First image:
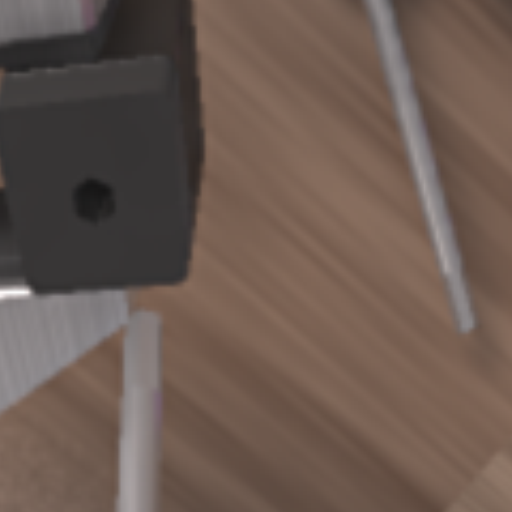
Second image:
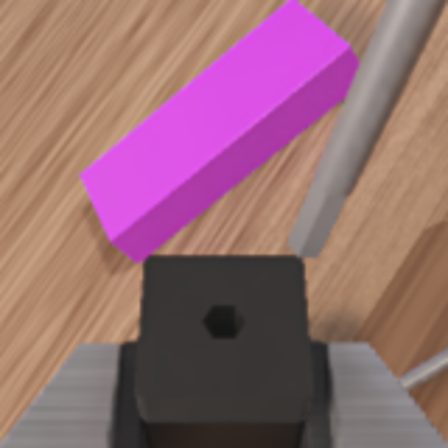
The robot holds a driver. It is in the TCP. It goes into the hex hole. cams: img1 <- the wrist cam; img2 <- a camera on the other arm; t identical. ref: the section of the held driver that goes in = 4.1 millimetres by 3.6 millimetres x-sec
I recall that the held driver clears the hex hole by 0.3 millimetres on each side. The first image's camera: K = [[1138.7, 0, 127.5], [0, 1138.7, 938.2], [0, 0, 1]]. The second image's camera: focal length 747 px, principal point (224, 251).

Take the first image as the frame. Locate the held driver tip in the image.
(144, 323)

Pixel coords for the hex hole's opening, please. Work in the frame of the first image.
(93, 201)

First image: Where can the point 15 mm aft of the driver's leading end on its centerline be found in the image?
(140, 440)

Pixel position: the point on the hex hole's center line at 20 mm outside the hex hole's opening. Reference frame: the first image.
(68, 323)

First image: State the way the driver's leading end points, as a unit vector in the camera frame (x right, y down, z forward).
[0.03, -0.95, 0.30]

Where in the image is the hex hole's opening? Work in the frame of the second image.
(224, 321)

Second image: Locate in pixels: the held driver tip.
(304, 245)

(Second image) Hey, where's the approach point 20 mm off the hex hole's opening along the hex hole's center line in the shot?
(224, 207)

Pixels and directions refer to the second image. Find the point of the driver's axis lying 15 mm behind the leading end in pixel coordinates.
(351, 143)

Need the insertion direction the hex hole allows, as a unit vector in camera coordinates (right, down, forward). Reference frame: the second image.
[0.00, 0.58, 0.82]

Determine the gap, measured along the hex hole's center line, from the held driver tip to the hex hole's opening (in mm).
7.5

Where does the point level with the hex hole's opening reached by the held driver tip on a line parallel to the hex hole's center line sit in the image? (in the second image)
(299, 284)

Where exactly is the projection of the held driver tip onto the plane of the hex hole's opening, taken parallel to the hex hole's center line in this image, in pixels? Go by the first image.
(151, 279)

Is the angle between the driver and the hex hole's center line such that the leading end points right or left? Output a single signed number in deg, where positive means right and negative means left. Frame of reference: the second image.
-11

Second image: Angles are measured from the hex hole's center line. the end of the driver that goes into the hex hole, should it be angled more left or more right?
right

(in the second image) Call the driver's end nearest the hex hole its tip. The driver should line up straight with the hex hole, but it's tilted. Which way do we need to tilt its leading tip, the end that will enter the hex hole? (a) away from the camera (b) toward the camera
a

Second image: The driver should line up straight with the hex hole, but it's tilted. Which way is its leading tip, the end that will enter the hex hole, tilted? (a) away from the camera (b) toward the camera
b

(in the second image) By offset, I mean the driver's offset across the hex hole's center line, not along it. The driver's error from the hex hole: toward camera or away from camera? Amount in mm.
Away from camera, 5.6 mm.

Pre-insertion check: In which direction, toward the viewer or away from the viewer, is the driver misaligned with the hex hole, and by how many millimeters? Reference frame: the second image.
Away from the viewer, 5.6 mm

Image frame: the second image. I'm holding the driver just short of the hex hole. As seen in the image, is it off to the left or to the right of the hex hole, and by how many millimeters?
To the right, 8.0 mm

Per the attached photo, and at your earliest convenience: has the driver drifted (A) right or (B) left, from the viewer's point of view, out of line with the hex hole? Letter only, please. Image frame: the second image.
A

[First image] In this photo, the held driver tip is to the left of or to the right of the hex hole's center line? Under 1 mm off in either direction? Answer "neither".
Right

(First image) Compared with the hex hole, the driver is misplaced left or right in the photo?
Right
